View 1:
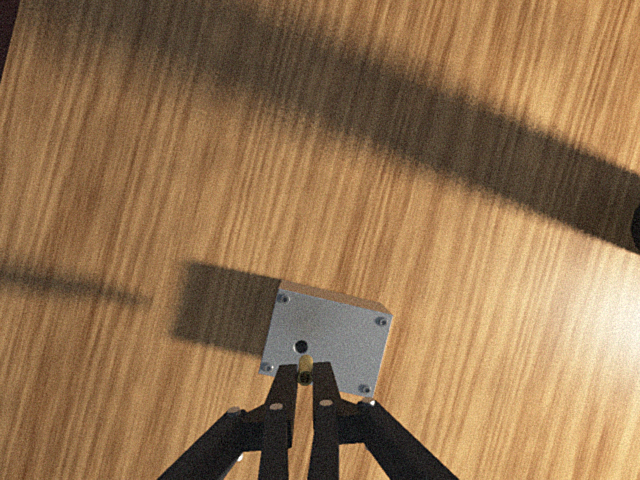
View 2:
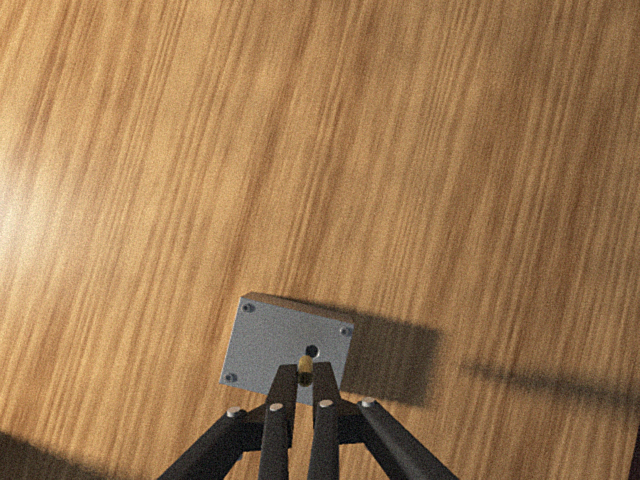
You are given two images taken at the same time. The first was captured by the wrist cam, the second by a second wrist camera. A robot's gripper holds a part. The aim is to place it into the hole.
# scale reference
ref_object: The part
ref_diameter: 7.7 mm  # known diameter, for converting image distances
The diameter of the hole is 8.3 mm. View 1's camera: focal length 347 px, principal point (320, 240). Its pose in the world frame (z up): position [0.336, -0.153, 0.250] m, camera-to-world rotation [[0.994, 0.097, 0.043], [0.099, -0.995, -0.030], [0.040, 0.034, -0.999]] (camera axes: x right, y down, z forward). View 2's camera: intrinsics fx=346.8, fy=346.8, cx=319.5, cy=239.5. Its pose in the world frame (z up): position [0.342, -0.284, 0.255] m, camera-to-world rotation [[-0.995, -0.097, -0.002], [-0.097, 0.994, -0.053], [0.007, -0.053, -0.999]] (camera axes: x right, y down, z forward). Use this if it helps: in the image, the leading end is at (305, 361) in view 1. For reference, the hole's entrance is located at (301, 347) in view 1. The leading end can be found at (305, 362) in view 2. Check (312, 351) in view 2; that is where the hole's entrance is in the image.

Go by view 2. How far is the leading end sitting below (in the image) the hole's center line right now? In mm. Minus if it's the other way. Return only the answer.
-0.3

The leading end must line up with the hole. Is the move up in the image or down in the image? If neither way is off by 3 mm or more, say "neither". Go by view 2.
neither

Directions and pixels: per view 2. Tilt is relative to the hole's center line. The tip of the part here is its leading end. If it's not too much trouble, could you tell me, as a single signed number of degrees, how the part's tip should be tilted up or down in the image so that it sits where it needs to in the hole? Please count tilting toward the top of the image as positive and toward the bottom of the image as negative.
-2°

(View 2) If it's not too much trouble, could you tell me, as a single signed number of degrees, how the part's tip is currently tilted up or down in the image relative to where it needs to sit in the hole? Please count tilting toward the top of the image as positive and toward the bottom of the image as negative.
+2°
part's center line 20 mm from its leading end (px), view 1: (305, 375)
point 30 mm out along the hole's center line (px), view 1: (300, 366)
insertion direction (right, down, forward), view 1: [-0.04, -0.03, 1.00]
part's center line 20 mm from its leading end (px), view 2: (305, 376)
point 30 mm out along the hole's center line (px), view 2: (311, 366)
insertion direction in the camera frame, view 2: [-0.01, 0.05, 1.00]
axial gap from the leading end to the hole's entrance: 22.6 mm
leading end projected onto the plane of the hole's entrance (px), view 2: (307, 351)
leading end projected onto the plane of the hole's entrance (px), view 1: (305, 347)
